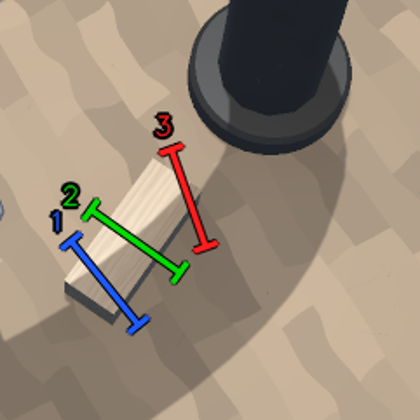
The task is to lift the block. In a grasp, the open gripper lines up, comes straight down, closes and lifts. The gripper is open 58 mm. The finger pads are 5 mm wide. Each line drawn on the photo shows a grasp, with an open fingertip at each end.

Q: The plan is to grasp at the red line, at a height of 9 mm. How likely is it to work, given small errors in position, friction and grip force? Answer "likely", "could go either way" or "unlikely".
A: unlikely
